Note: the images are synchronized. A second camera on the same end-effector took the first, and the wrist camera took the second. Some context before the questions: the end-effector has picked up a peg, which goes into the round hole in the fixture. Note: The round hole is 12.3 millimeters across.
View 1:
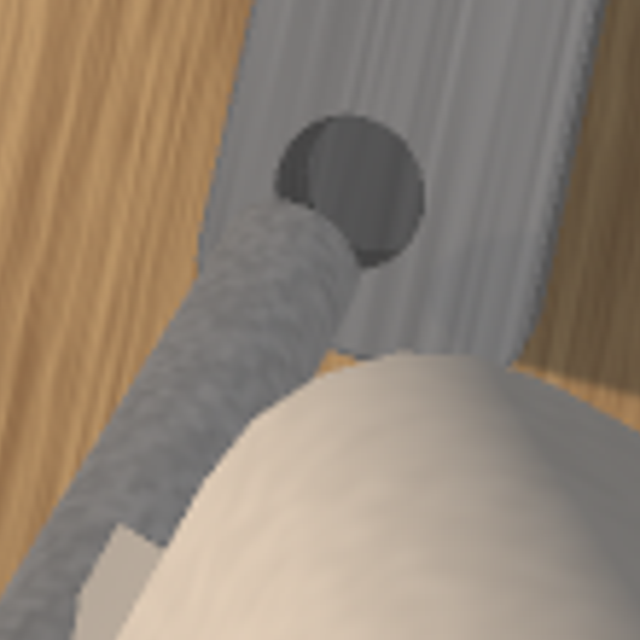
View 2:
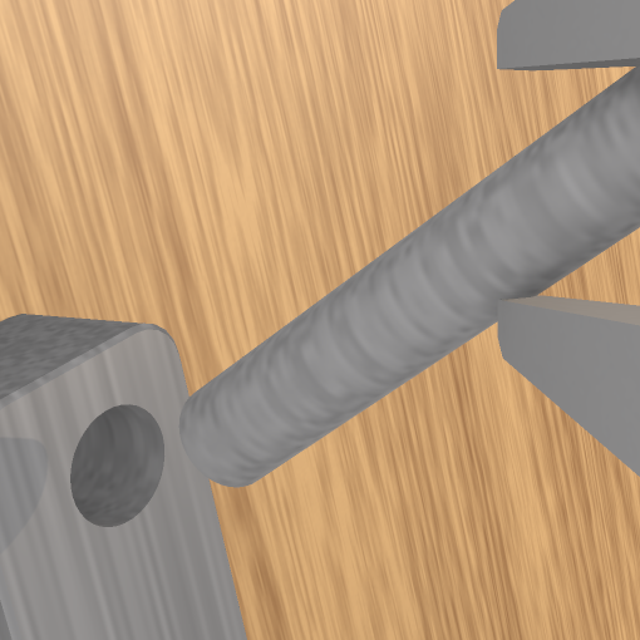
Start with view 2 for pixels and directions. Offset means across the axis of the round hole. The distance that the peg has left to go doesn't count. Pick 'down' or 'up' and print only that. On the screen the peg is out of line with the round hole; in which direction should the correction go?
down
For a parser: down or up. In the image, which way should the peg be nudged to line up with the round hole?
down
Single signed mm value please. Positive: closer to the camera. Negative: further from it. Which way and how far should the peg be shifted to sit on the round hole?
-1
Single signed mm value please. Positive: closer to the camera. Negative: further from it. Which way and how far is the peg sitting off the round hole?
1
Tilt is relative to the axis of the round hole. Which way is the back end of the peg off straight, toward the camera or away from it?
Toward the camera, by 16°.
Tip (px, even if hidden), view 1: (296,252)
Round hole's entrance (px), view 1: (349,192)
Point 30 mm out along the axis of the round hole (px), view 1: (279,226)
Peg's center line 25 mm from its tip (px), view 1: (170,477)
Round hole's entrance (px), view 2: (119,465)
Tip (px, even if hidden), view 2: (220,440)
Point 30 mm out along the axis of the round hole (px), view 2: (357,499)
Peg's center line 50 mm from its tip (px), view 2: (585,185)
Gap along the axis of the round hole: 14 mm
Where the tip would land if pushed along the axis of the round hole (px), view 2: (118,427)
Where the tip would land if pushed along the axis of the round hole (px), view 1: (327,235)
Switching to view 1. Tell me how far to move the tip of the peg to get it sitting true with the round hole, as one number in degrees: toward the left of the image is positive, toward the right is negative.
11°
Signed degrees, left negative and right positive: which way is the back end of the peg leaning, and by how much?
-11°
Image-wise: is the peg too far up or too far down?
Too far down
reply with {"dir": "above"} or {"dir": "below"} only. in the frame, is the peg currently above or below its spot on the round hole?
{"dir": "below"}
